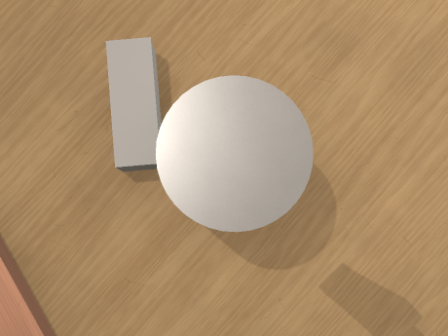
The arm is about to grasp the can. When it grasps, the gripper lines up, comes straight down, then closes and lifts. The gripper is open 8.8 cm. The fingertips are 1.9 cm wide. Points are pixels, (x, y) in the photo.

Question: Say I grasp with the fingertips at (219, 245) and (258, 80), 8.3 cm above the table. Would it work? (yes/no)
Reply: yes
